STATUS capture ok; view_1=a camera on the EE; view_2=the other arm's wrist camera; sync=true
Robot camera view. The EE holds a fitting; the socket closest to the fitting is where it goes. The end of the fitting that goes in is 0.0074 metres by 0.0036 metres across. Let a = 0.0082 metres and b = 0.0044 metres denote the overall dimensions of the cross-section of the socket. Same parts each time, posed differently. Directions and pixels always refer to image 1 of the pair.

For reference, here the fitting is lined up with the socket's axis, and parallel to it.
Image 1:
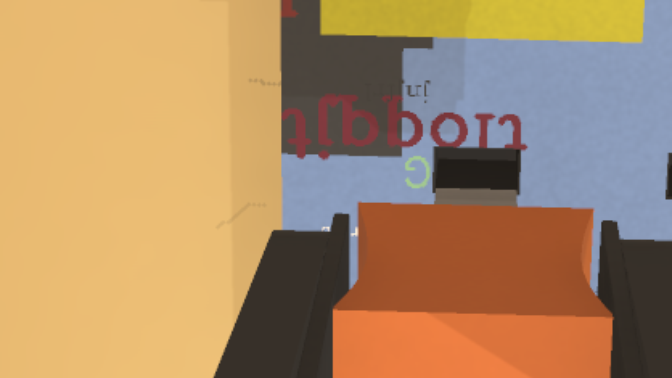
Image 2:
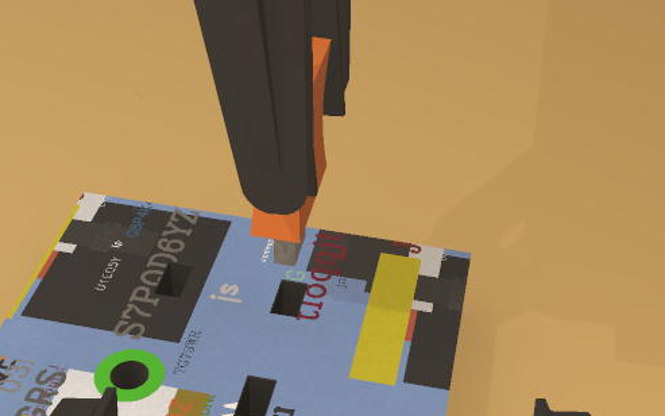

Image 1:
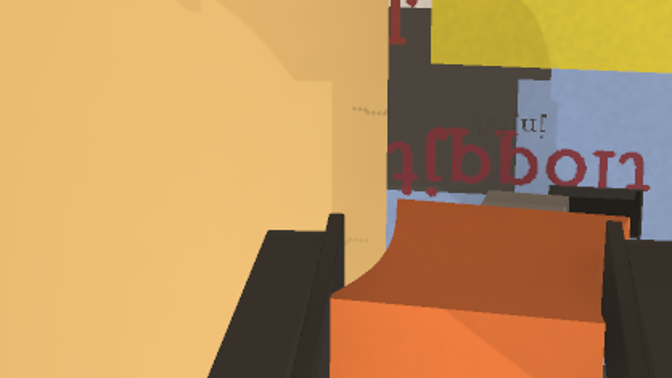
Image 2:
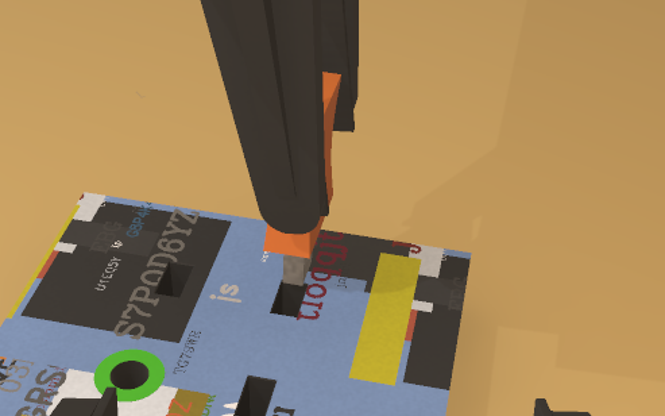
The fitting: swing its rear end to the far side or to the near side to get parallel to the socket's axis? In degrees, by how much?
far side, 0.3 degrees
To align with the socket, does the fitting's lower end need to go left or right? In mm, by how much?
right, 6 mm
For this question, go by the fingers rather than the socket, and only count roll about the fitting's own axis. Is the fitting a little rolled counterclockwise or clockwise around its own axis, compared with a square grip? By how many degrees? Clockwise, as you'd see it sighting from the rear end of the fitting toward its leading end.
0.0 degrees
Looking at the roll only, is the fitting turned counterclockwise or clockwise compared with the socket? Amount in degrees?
0.0 degrees
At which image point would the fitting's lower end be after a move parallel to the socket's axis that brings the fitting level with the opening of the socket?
(528, 209)
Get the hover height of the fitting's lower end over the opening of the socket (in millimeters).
1 mm

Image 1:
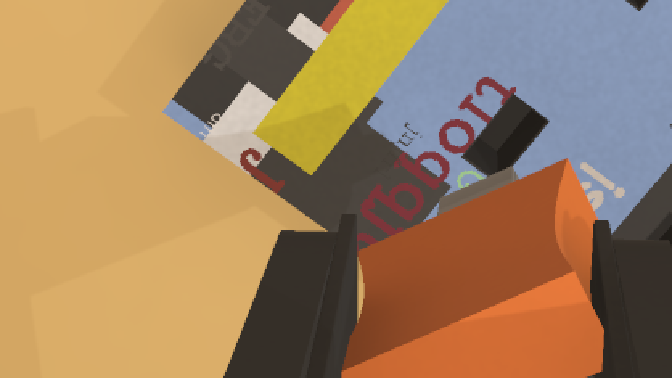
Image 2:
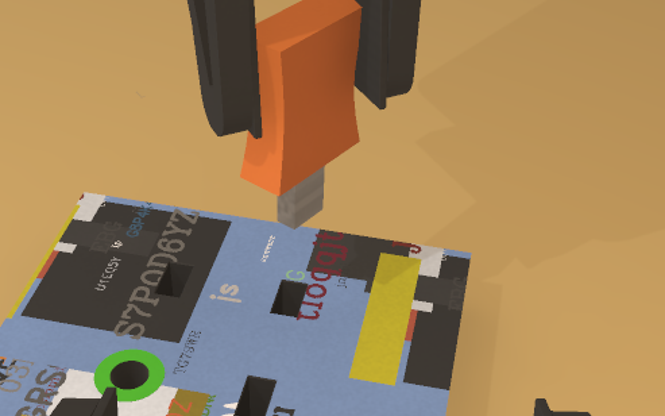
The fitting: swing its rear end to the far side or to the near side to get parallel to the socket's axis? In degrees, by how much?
near side, 2.5 degrees
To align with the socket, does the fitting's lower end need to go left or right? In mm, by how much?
right, 2 mm
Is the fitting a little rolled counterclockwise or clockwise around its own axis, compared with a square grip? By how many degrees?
counterclockwise, 27.6 degrees
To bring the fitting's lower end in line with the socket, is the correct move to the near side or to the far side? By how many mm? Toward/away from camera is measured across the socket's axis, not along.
0 mm
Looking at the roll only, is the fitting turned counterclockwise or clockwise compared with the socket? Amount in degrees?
clockwise, 26.2 degrees
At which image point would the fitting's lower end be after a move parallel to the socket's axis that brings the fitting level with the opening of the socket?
(485, 143)
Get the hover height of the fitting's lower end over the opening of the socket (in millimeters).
17 mm

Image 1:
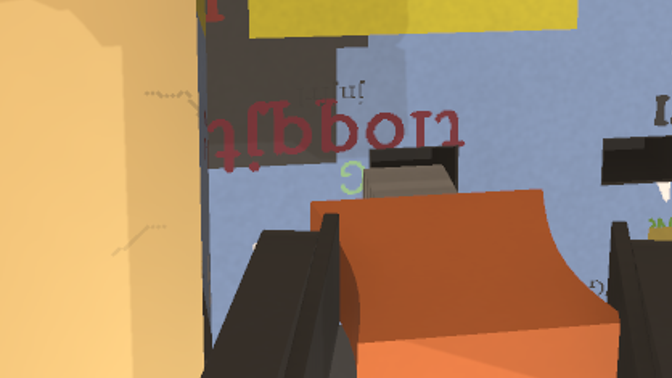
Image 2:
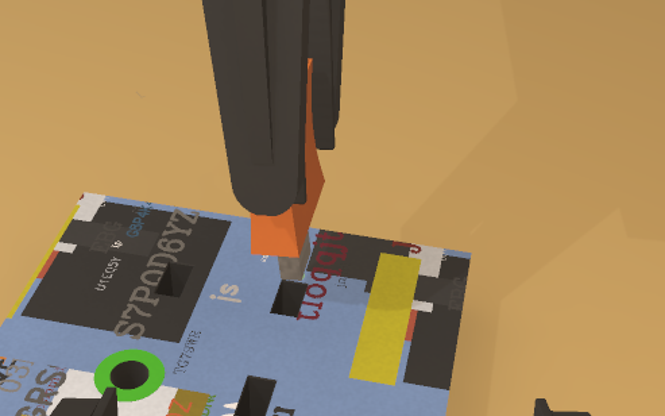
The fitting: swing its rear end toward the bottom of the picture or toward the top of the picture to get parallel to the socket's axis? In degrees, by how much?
up, 6.5 degrees
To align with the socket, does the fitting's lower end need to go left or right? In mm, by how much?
right, 2 mm
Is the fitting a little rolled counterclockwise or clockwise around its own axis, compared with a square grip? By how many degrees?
clockwise, 1.6 degrees
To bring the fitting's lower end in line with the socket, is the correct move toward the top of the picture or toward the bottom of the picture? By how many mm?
down, 1 mm
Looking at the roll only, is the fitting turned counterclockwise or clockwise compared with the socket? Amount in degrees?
0.0 degrees
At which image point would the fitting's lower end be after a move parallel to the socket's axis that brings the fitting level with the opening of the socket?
(390, 166)
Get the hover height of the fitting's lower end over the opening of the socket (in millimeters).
6 mm

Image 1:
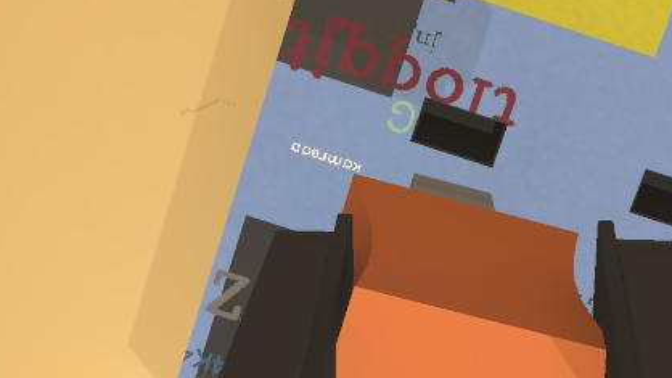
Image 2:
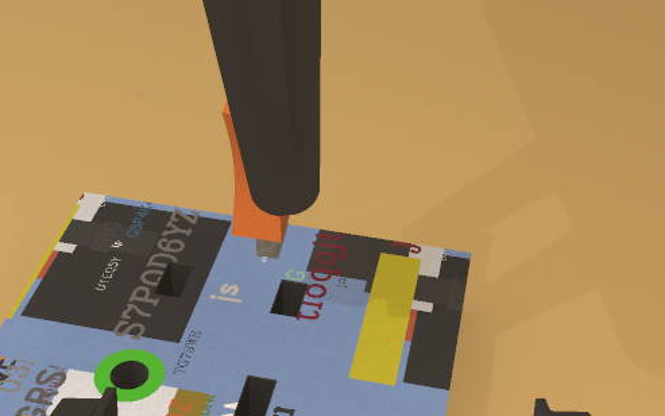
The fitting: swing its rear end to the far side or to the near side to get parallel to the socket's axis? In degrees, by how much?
near side, 0.8 degrees
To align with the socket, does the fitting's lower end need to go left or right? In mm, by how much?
right, 1 mm
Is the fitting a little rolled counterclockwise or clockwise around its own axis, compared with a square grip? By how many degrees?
clockwise, 15.8 degrees
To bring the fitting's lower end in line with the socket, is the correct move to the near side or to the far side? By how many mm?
near side, 3 mm
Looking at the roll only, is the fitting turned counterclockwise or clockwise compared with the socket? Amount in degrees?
counterclockwise, 1.3 degrees
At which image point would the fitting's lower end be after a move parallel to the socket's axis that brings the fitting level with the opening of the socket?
(450, 159)
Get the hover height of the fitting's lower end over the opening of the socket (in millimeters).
12 mm
